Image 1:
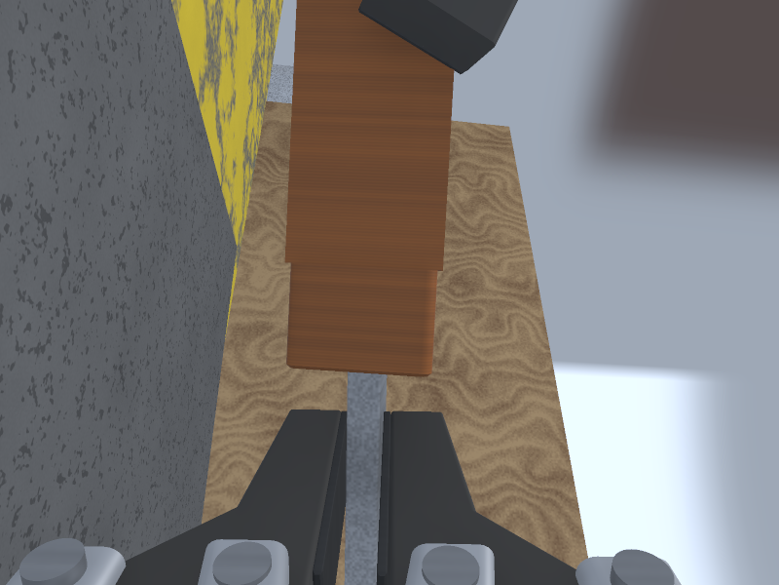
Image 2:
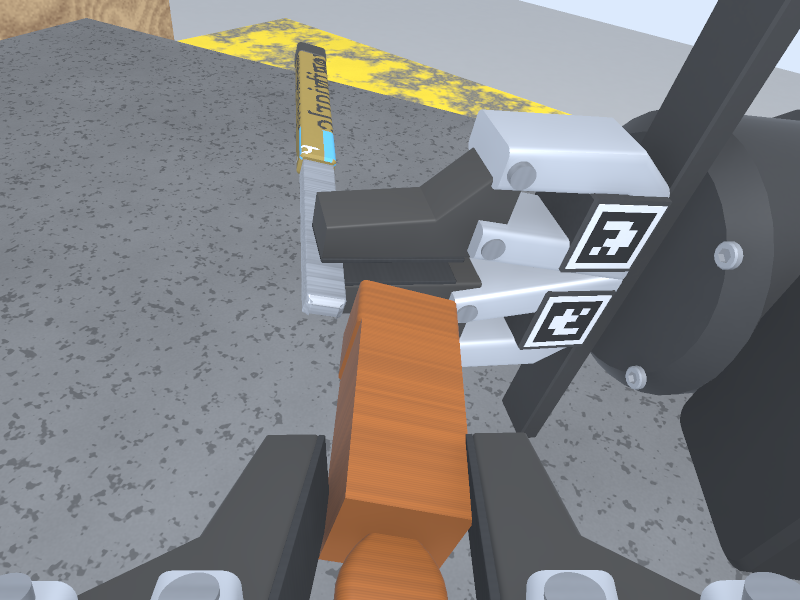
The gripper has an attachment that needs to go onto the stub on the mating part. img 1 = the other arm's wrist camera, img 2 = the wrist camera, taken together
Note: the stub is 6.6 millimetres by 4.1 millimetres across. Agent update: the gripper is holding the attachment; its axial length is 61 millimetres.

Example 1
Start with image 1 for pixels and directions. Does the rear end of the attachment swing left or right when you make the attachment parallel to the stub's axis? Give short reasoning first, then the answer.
Leading end at (367, 359)
30 mm back along its center line: (382, 67)
If it were straight, that would be at (374, 53)
The difference has a component of 8.9 px right
At about 10.22 px/mm, that's 8.9 / 10.22 = 0.9 mm
Its rear end leans asin(0.9 / 30) = 2° that way, so its leading end points left
=> Left
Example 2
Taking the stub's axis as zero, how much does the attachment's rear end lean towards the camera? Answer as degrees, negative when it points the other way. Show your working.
If it were straight, the attachment would be seen about 72° from end-on
It's seen about 81° from end-on
Its rear end leans 81 - 72 = 9° farther from the camera, so its leading end points closer to the camera
=> -9
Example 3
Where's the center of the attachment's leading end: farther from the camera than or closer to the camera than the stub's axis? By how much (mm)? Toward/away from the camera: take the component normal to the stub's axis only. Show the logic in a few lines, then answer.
Image 1: leading end at (367, 359), stub at (368, 340)
Image 2: leading end at (398, 319), stub at (324, 310)
Let g be the gap along the axis, d the offset away from image 1's camera, and s the offset to the right in image 1
s ≈ -0.1 mm
In image 1 it looks -2.0 mm out along the axis: 0.96 g + 0.27 d = -2.0
In image 2 it looks 12.1 mm across the axis (right is positive): -0.99 d + 0.13 s = 12.1
Solving: g = 1.4 mm, d = -12.2 mm
=> 12.2 mm closer
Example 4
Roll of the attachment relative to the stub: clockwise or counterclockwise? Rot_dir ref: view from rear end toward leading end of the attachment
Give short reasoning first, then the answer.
Across its leading end, its midline runs from (303, 355) to (432, 364)
Matched to the stub, that would run from (304, 355) to (432, 364)
So it's rolled about 2° counterclockwise
=> Counterclockwise
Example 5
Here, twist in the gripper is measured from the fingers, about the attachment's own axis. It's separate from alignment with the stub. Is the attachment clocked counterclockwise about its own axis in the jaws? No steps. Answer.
No
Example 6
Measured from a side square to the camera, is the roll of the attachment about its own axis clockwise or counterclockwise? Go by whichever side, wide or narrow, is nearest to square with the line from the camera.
Clockwise
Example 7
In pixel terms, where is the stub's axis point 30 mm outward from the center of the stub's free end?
(374, 88)
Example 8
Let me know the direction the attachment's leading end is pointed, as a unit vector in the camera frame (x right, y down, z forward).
[-0.05, 1.00, 0.04]
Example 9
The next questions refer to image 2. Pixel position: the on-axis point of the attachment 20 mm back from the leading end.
(396, 415)
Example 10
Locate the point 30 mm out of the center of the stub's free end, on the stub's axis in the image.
(333, 475)
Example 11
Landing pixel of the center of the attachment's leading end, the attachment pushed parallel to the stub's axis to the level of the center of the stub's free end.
(397, 313)
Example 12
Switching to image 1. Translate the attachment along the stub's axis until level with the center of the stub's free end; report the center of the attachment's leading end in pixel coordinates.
(367, 372)
